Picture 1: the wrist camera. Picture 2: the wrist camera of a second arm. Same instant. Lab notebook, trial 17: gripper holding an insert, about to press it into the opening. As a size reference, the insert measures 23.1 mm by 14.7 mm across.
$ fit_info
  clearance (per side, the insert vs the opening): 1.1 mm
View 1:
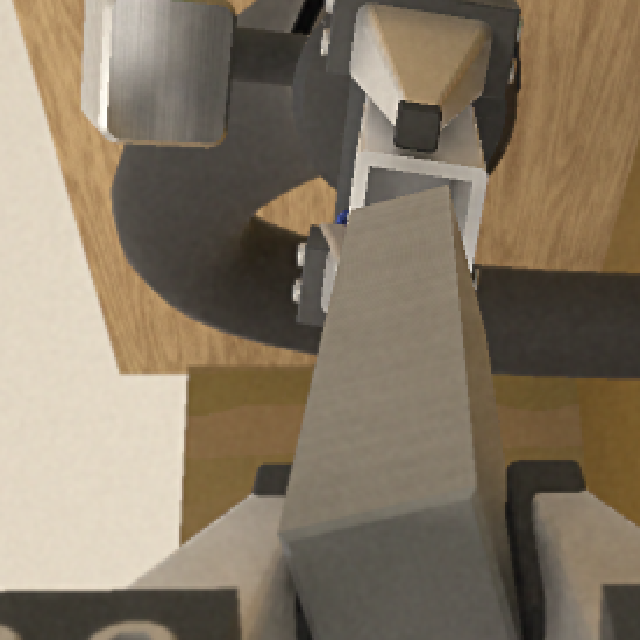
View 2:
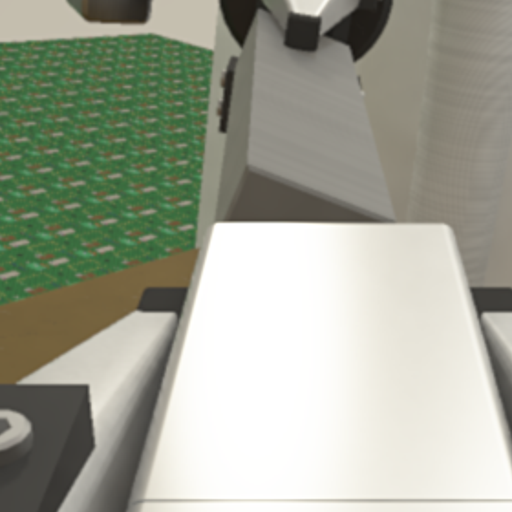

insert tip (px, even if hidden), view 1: (419, 271)
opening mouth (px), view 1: (409, 249)
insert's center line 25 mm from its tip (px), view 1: (419, 320)
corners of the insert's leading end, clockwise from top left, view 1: (355, 212), (445, 188), (480, 329), (394, 351)
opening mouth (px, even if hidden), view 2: (329, 305)
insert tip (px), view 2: (303, 238)
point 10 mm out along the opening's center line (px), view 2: (329, 271)
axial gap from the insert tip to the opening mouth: 24 mm
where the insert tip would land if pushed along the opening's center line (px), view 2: (298, 311)
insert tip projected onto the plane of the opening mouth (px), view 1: (418, 228)
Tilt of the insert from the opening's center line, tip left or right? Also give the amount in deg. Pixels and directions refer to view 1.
0°
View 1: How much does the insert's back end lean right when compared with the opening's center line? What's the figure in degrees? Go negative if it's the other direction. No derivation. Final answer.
0
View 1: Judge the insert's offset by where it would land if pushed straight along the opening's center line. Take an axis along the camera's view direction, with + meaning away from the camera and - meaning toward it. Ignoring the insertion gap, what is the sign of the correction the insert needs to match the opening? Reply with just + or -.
+
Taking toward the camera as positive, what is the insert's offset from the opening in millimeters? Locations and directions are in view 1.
4 mm
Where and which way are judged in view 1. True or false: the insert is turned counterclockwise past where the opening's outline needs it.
True
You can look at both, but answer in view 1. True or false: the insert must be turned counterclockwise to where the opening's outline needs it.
False
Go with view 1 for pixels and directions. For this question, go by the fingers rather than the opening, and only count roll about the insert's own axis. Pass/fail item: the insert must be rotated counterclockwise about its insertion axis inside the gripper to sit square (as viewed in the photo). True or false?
False
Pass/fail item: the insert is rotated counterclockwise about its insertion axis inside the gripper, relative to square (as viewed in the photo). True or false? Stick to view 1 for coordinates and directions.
True
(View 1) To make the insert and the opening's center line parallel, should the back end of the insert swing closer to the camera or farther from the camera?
farther
